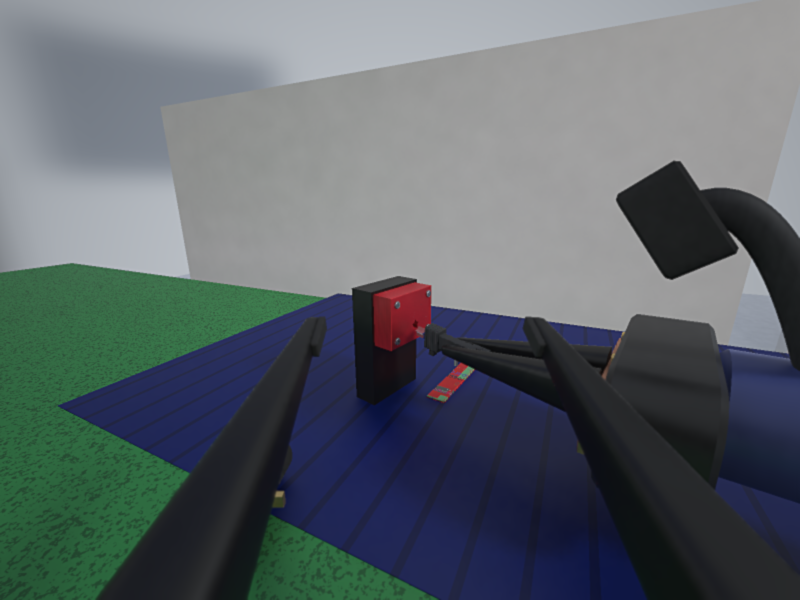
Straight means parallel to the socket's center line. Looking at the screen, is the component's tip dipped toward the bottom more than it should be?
No

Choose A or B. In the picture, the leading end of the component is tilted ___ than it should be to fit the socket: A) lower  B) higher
B

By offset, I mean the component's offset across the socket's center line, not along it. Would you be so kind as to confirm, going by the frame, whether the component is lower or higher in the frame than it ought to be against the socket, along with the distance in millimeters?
Lower, 4 mm

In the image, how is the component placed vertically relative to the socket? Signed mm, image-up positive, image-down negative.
-4 mm
